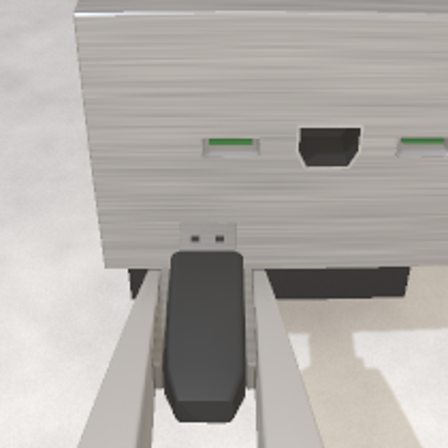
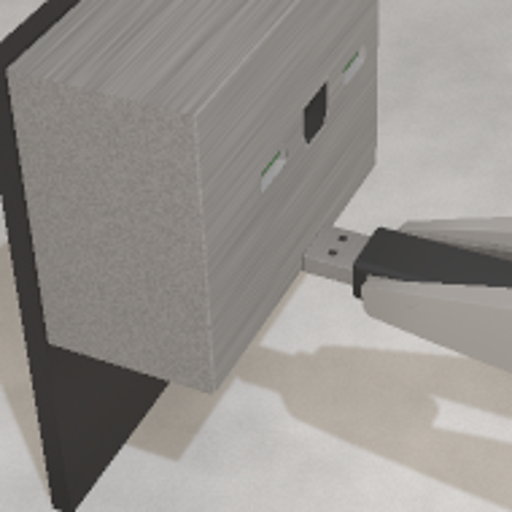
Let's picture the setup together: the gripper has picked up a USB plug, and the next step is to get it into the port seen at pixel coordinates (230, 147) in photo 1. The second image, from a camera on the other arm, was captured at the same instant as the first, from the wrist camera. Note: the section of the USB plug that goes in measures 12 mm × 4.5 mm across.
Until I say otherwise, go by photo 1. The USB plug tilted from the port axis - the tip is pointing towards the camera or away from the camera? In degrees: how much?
0 degrees
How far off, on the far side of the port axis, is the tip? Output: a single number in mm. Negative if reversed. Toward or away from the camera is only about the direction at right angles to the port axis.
14.1
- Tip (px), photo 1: [208, 229]
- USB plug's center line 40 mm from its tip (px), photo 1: [205, 371]
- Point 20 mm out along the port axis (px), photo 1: [231, 205]
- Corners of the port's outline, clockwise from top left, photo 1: [202, 138], [259, 138], [258, 157], [202, 157]
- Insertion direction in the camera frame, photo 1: [0.00, -0.58, 0.81]
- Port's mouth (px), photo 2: [273, 168]
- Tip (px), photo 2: [313, 247]
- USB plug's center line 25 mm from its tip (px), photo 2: [423, 277]
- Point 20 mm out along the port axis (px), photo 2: [360, 190]
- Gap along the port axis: 11.3 mm
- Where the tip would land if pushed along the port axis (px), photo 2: [265, 234]
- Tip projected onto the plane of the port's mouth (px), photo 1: [208, 197]
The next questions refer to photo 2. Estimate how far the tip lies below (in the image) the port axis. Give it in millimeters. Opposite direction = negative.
14.0
